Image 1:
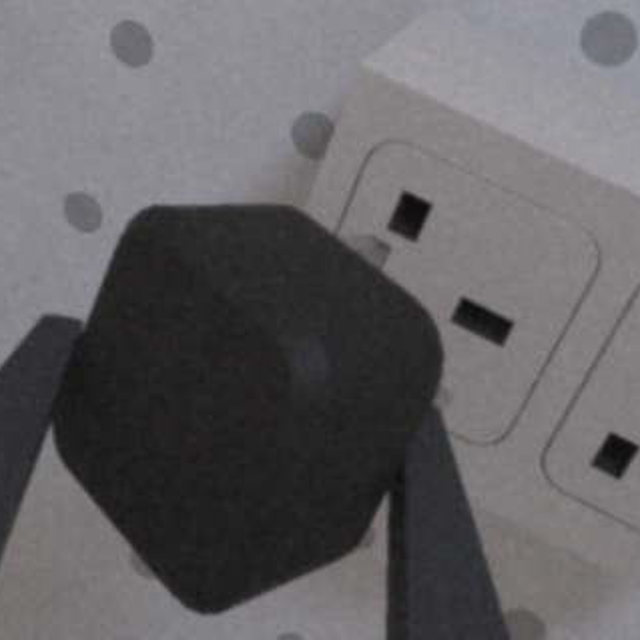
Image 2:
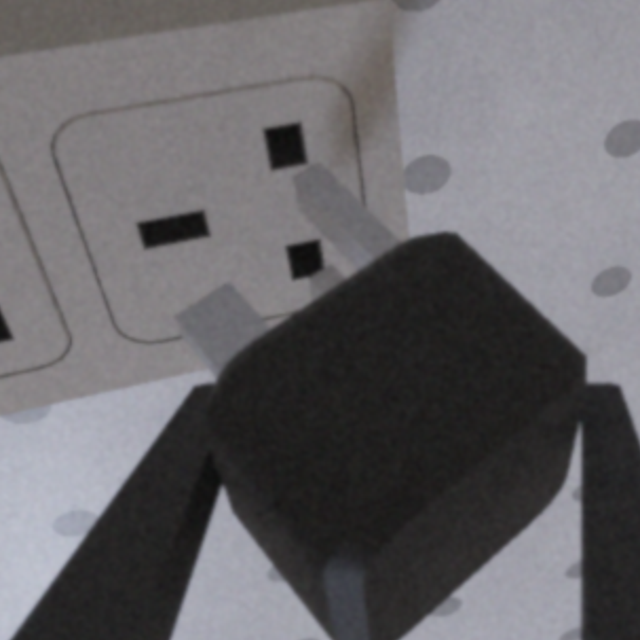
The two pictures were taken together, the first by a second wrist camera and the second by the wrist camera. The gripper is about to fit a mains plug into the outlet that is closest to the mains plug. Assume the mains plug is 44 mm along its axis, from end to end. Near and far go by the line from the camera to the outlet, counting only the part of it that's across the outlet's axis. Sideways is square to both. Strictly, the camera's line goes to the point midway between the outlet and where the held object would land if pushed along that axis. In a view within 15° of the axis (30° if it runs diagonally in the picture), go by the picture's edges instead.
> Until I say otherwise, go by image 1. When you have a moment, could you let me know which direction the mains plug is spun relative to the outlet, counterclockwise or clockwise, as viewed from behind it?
Counterclockwise
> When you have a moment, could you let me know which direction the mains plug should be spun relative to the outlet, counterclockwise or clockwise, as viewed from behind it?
Clockwise
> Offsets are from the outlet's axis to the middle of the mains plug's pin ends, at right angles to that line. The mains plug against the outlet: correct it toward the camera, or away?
toward the camera
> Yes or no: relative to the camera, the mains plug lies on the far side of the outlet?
Yes
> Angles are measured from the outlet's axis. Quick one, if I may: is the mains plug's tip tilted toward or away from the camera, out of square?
Away
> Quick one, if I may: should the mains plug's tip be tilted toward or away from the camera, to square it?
Toward
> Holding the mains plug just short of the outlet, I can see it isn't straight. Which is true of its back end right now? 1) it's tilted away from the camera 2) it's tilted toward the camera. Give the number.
2
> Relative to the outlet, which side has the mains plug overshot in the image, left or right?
Left
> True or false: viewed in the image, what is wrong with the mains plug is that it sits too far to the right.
False
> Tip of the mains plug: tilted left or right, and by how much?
Right by 26°
